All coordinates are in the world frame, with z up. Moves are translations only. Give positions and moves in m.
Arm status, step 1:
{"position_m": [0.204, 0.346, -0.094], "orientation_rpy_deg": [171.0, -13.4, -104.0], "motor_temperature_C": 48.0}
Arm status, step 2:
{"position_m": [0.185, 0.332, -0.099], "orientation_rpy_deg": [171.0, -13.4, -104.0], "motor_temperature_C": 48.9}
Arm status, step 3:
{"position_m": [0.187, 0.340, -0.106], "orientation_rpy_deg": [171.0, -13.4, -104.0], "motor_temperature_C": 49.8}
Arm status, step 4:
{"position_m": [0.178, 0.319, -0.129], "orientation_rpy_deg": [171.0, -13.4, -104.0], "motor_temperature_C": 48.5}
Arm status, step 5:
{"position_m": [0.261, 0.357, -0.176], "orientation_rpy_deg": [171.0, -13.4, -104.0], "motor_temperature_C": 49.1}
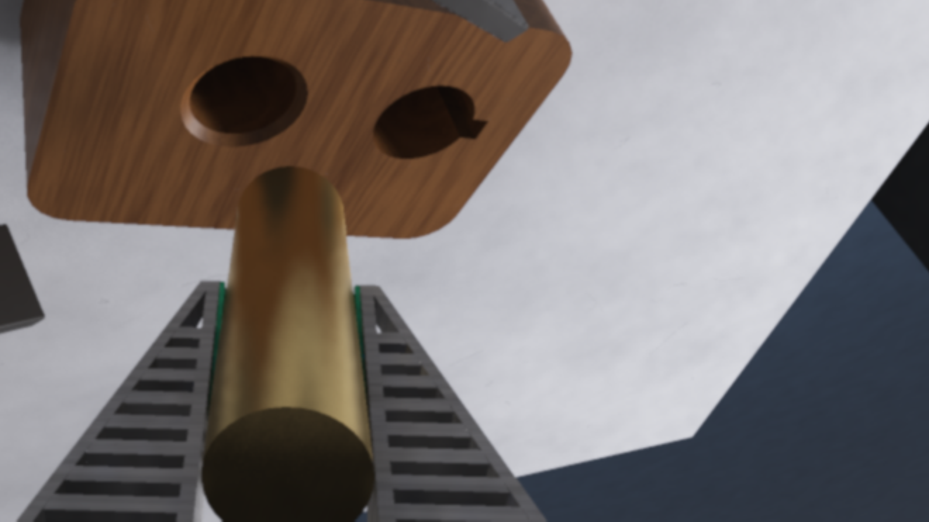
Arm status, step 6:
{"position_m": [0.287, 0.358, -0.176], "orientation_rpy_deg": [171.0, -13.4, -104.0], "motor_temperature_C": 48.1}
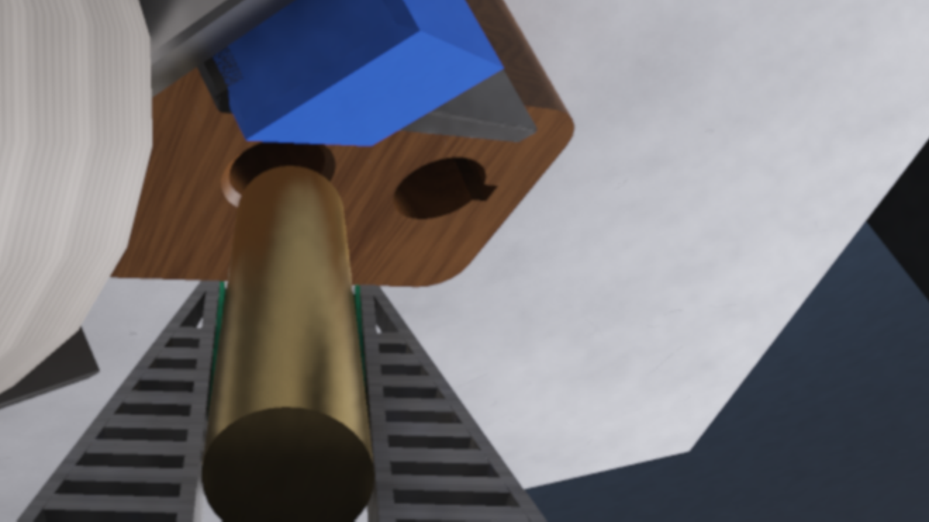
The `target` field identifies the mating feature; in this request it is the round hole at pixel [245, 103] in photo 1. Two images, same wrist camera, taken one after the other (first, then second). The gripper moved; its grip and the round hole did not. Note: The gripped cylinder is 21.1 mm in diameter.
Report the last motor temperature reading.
48.1 C

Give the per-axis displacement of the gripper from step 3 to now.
[0.100, 0.018, -0.070]

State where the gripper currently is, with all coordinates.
[0.287, 0.358, -0.176]
